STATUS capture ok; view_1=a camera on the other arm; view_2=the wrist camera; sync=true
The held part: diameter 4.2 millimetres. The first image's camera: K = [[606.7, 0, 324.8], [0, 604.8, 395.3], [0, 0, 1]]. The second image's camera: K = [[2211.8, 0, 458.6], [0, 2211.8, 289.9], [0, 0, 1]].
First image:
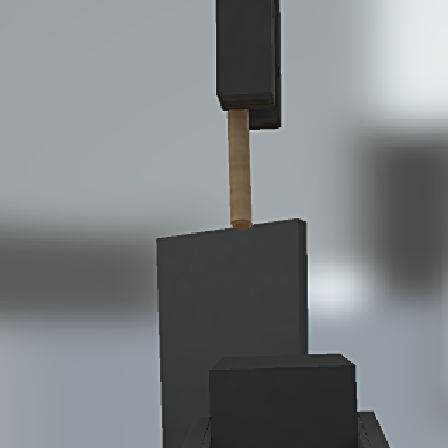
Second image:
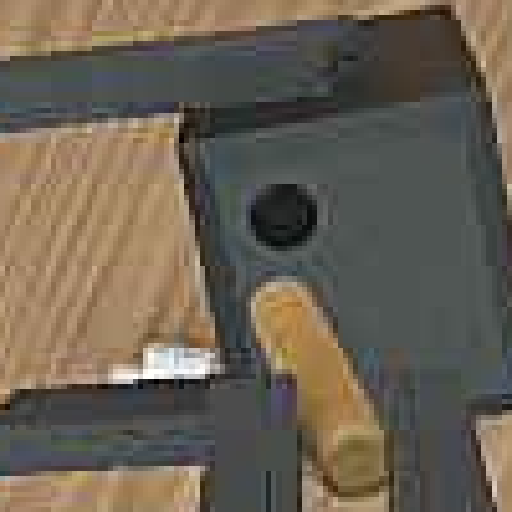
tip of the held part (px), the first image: (241, 226)
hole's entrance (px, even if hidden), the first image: (247, 358)
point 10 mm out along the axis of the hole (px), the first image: (245, 306)
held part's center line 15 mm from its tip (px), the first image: (239, 154)
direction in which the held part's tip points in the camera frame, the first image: [0.05, 0.99, -0.16]
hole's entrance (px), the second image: (283, 216)
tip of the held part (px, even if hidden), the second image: (281, 307)
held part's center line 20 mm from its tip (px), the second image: (323, 395)
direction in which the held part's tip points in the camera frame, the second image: [-0.20, -0.24, 0.95]
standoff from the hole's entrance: 25.4 mm
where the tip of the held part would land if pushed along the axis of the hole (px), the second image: (283, 213)
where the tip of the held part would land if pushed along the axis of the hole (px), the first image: (246, 358)
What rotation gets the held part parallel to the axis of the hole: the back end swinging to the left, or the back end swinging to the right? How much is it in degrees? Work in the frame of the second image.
7.2° left
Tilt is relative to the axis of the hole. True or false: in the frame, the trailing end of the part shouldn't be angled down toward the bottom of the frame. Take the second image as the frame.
False
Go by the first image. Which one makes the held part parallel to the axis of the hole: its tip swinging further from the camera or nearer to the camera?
further
